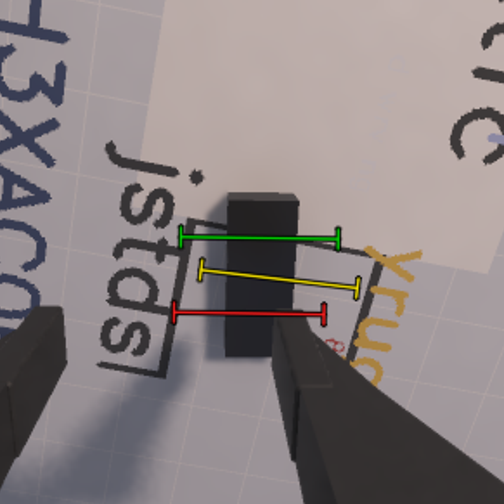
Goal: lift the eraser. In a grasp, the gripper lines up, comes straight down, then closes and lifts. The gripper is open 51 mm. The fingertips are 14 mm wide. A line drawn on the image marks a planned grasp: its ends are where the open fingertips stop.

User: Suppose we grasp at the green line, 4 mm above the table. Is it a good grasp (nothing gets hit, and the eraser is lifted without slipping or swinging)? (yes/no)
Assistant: yes
